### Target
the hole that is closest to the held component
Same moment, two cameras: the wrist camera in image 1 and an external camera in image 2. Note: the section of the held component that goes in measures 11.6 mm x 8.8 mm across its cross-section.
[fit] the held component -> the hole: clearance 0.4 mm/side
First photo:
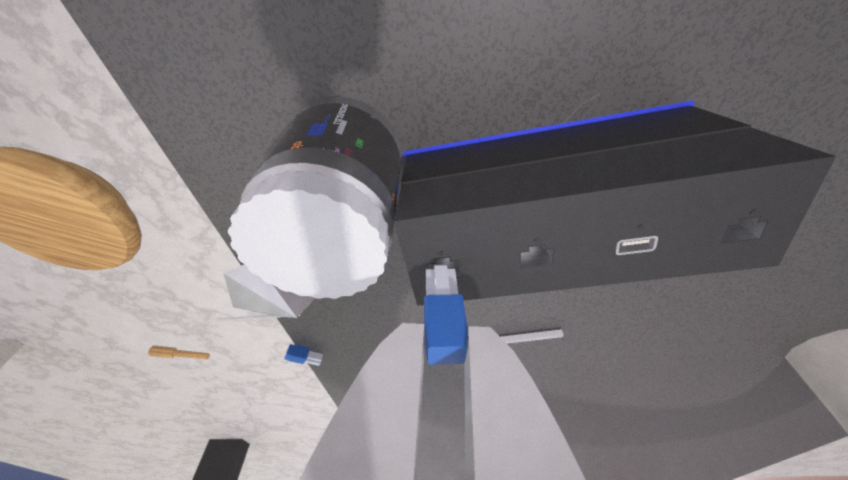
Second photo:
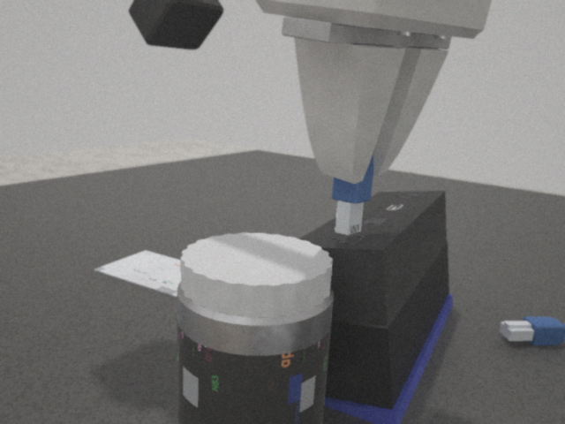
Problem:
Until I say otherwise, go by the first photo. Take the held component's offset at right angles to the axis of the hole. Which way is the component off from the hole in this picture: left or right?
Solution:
left
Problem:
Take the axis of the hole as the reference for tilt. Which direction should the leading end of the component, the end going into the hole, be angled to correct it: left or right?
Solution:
right
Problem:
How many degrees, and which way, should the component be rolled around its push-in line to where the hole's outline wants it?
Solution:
11° counterclockwise.
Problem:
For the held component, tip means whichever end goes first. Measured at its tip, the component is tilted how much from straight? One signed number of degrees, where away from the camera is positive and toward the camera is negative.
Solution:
-9°
